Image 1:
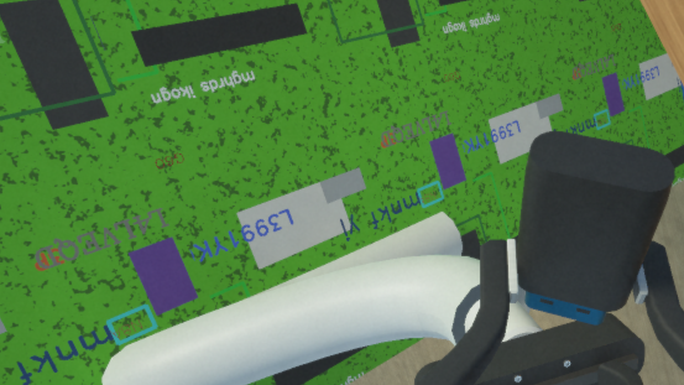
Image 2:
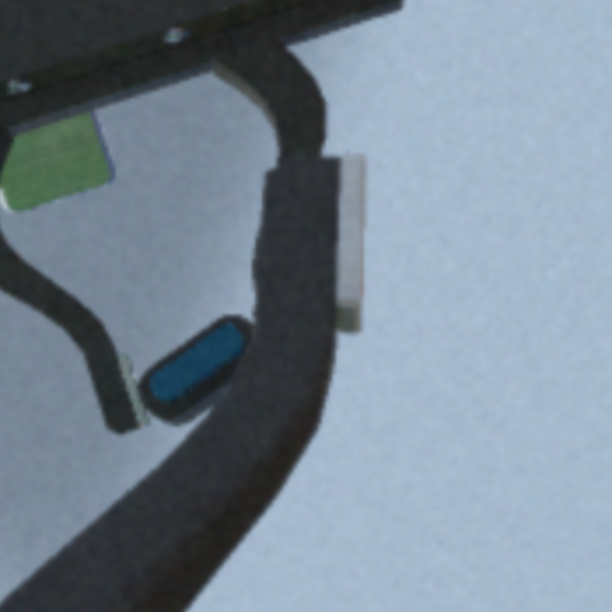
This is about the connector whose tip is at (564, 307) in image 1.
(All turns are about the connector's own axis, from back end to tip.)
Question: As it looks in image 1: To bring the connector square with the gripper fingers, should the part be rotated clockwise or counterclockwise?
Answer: Counterclockwise

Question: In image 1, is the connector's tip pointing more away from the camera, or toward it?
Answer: Away

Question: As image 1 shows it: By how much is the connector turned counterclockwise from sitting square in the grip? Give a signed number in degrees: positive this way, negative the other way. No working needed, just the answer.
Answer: -17
